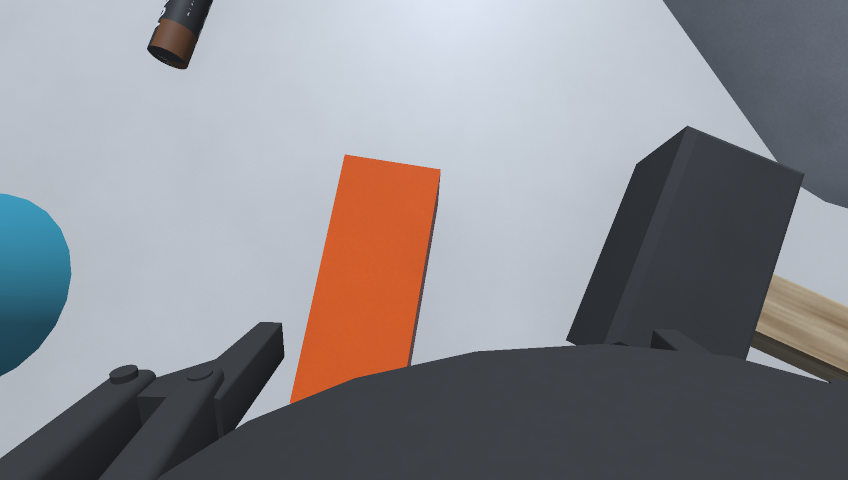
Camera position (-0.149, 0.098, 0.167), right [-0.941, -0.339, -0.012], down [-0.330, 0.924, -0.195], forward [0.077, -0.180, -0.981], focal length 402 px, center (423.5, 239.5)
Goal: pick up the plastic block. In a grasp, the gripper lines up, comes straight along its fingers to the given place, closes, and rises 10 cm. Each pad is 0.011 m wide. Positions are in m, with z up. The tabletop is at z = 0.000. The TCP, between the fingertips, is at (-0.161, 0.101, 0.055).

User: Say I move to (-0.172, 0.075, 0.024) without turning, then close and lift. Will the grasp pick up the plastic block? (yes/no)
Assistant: no

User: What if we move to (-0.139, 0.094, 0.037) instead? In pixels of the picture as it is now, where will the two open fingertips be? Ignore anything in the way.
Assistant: (251, 293) and (560, 298)

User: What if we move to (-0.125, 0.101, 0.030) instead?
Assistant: (213, 299) and (504, 304)

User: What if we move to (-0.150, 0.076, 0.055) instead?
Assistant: (285, 243) and (635, 248)

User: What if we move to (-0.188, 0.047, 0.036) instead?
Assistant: (441, 210) and (738, 214)

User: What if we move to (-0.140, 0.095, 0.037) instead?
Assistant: (252, 299) and (559, 304)

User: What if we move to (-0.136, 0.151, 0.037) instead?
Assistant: (161, 470) and (493, 478)
